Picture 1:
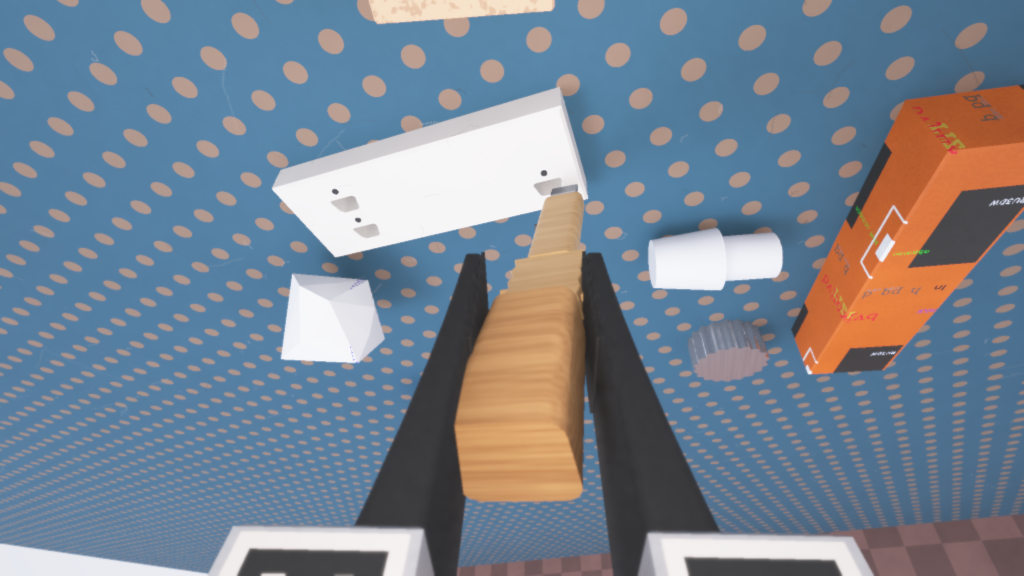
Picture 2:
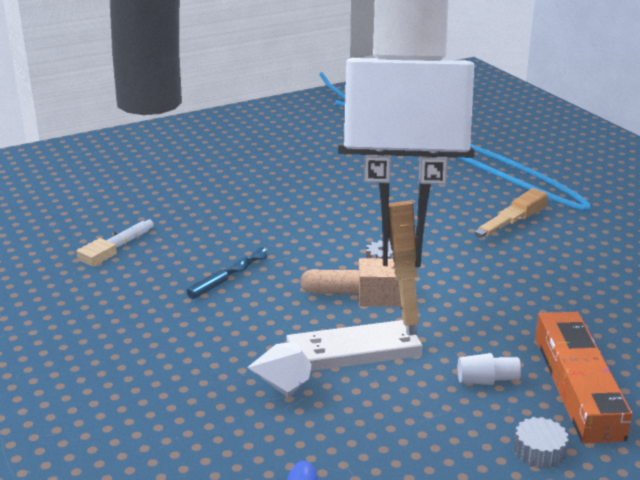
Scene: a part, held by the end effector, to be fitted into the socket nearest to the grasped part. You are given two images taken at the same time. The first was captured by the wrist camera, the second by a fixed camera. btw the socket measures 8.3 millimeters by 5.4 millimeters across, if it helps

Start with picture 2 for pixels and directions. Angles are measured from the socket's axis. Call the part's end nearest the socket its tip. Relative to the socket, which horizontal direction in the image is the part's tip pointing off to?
Right
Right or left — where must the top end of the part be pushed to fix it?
It must be pushed to the right.
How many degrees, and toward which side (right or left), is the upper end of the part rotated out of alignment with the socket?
9° to the left
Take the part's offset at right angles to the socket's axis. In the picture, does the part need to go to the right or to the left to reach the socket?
It needs to go to the left.
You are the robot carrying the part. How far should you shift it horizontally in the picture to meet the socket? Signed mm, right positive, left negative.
-5 mm
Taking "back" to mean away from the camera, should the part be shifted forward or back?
forward
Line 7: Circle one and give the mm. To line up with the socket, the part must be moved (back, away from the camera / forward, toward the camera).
Forward, toward the camera, 1 mm
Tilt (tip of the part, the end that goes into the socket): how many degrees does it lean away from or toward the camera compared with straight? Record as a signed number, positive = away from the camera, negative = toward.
-19°
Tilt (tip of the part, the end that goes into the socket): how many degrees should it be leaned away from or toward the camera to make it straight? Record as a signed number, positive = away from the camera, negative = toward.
19°
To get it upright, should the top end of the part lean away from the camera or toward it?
toward
